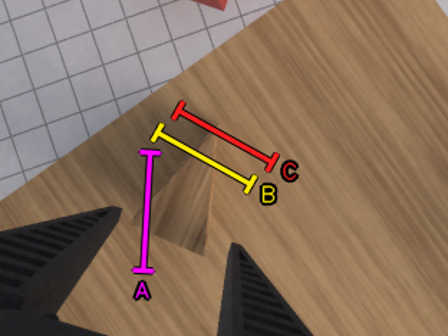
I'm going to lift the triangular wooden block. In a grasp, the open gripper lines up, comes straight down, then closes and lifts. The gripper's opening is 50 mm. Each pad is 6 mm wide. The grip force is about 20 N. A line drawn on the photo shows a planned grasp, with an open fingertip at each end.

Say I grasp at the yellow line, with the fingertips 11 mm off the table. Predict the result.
It's held firmly, and lifts cleanly.
